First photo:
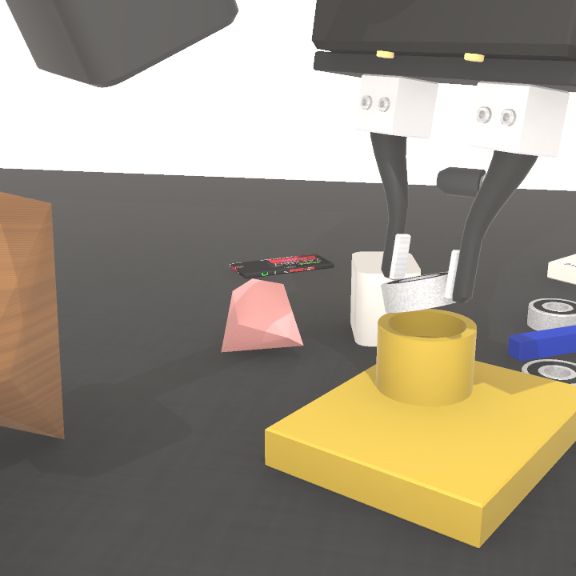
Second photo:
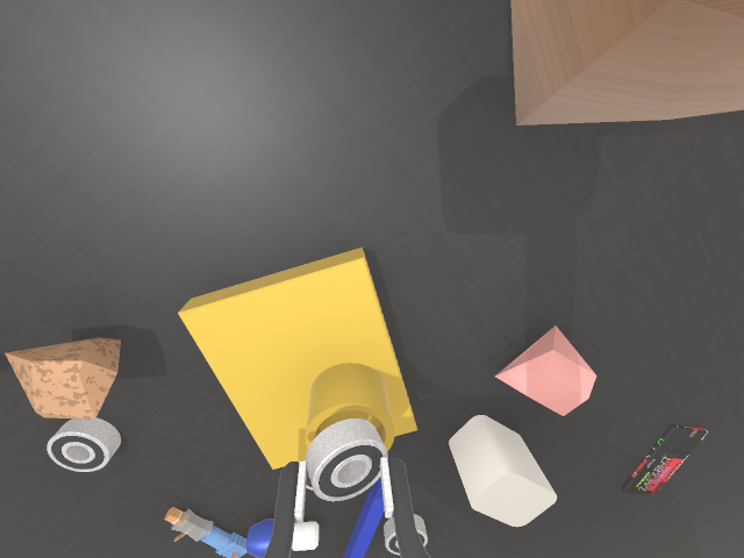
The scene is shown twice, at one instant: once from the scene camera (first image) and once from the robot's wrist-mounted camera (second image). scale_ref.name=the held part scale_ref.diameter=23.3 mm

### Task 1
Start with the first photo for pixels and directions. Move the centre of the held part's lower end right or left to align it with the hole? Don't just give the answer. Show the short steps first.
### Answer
Leading end at (424, 305), hole at (426, 324)
Gap along the axis ≈ 7.6 mm
Pushed straight in, it lands at (422, 329)
Its miss has a component of 3.7 px left
Scale that way ≈ 3.33 px/mm
Offset = 3.7 / 3.33 = 1.1 mm
Answer: right

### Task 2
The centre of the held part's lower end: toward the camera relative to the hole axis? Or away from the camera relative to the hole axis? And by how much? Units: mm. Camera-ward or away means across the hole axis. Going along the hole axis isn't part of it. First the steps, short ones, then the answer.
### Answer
The first photo: leading end at (424, 305), hole at (426, 324)
The second photo: leading end at (342, 448), hole at (350, 437)
Let g be the gap along the axis, d the offset away from the first photo's camera, and s the offset to the right in the first photo
s ≈ -1.1 mm
In the first photo it looks 5.5 mm out along the axis: 0.94 g + 0.34 d = 5.5
In the second photo it looks -2.5 mm across the axis (right is positive): 0.68 d - 0.73 s = -2.5
Solving: g = 7.6 mm, d = -4.9 mm
Answer: 4.9 mm toward

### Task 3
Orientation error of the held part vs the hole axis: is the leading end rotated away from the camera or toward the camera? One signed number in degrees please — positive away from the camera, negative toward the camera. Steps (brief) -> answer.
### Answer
If it were straight, the held part would be seen about 72° from end-on
It's seen about 85° from end-on
Its back end leans 85 - 72 = 13° away from the camera, so its leading end points toward the camera
Answer: -13

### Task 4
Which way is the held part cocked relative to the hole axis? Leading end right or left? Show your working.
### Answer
Leading end at (424, 305)
10 mm back along its center line: (418, 272)
If it were straight, that would be at (425, 273)
The difference has a component of 7.4 px left
At about 3.41 px/mm, that's 7.4 / 3.41 = 2.2 mm
Its back end leans asin(2.2 / 10) = 13° that way, so its leading end points right
Answer: right
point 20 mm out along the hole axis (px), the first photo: (430, 261)
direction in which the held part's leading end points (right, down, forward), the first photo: [0.18, 0.98, 0.04]
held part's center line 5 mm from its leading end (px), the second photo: (348, 462)
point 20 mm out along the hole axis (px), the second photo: (352, 497)
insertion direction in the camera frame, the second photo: [-0.08, -0.40, 0.91]
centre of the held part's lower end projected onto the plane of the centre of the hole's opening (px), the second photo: (342, 428)
